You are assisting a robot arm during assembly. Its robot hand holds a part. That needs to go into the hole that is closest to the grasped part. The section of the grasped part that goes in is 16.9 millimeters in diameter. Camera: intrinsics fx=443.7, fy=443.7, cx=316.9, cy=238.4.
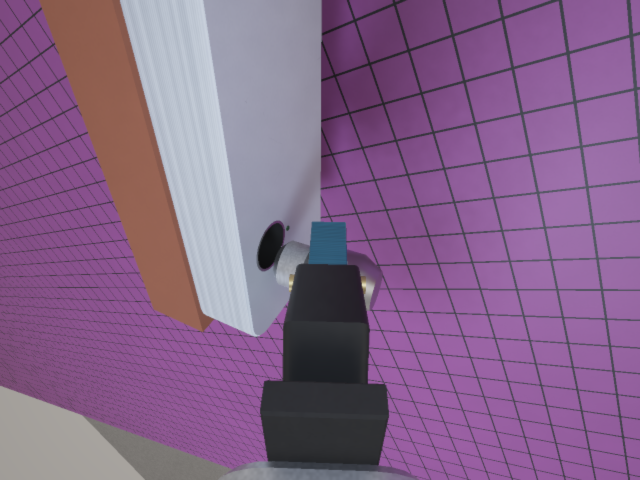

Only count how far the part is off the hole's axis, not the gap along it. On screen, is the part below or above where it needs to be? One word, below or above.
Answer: below
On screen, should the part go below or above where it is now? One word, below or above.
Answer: above
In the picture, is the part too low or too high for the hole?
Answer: It's too low in the picture.
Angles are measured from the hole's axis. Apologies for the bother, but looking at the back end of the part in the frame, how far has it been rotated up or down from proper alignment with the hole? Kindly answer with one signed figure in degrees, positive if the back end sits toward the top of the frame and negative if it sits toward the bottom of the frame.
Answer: +2°
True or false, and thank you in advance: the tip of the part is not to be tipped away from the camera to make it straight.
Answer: False
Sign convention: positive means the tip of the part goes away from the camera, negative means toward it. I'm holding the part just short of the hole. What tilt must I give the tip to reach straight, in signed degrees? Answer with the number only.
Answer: 3
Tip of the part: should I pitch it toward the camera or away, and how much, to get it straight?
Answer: Away, 3°
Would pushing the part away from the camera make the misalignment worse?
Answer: Yes
